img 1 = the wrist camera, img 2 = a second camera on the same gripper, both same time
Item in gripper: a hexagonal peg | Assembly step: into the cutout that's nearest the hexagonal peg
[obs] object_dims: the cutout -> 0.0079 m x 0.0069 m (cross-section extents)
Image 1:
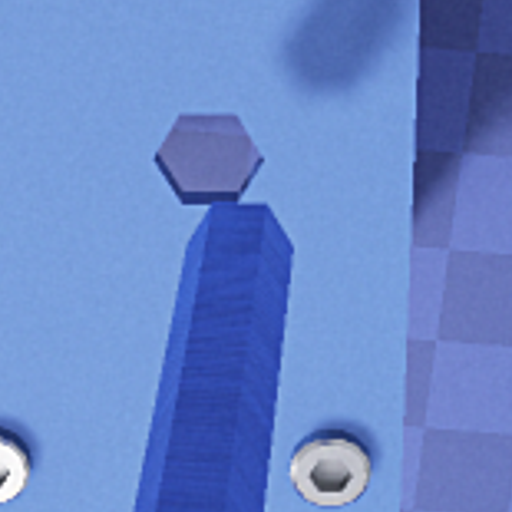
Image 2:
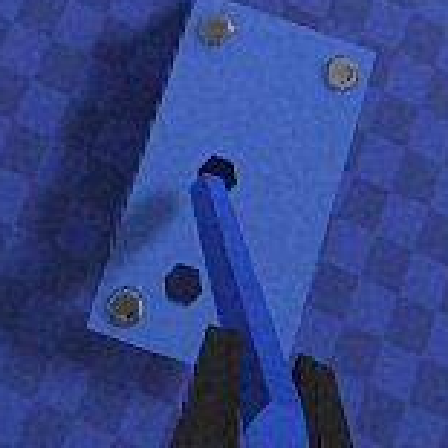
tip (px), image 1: (240, 245)
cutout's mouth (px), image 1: (208, 159)
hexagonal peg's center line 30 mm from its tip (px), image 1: (203, 481)
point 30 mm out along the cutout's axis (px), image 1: (188, 362)
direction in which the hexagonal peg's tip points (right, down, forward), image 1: [0.06, -0.57, 0.82]
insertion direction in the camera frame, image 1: [0.02, -0.57, 0.82]
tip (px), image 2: (207, 194)
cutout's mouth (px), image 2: (217, 177)
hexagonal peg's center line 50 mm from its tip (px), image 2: (242, 314)
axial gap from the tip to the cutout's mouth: 1.37 cm
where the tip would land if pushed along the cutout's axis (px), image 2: (204, 172)
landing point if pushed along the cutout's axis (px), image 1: (246, 160)

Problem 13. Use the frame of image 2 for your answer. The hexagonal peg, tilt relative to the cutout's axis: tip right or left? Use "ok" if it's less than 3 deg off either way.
ok

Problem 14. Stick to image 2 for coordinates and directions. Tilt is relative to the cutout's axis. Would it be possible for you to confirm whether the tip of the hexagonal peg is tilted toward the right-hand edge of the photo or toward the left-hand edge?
It is tilted toward the left-hand edge.

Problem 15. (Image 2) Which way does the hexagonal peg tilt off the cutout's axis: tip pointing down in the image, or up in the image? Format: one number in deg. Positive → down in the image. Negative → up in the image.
-1

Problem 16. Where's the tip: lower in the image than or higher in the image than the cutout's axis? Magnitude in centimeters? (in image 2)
higher, 0.09 cm

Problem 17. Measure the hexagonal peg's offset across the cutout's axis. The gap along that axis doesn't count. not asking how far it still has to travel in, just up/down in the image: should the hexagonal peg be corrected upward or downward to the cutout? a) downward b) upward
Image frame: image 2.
a

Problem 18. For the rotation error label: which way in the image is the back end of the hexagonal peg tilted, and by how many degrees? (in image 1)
Left, 2°
